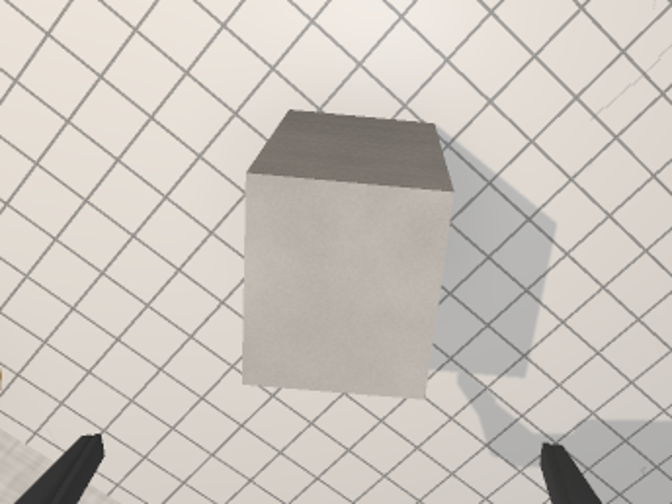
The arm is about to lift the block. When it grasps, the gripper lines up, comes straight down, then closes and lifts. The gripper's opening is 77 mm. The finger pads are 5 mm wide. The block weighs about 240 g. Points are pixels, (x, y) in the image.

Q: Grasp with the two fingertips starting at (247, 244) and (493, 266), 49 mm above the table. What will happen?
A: It's held firmly, and lifts cleanly.
